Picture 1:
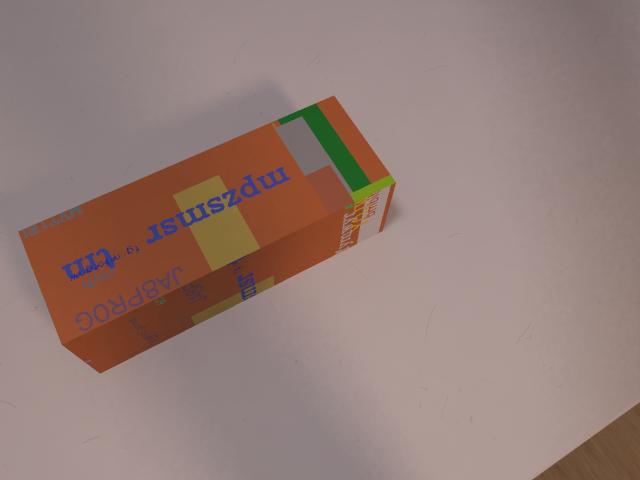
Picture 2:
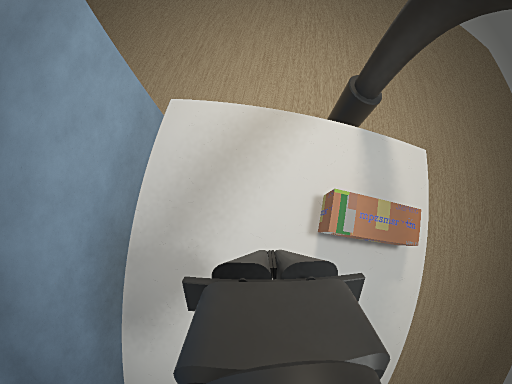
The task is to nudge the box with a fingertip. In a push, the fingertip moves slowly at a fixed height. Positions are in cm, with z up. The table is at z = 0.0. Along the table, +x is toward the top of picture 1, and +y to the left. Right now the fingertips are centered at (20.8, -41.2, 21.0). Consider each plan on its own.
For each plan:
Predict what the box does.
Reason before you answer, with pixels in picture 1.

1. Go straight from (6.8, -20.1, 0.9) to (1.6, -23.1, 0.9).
Center of mass: (219, 231)
Path: (86, 225) to (122, 307)
Looking along the push, its line passes 6.7 cm right of the center of mass.
Pushing on the right turns it counterclockwise.
Answer: It slides, and turns counterclockwise by about 20° (seen from above).

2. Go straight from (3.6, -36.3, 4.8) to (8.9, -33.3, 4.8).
Center of mass: (219, 231)
Path: (357, 248) to (303, 163)
Looking along the push, its line passes 5.8 cm right of the center of mass.
Pushing on the right turns it counterclockwise.
Answer: It slides, and turns counterclockwise by about 30° (seen from above).
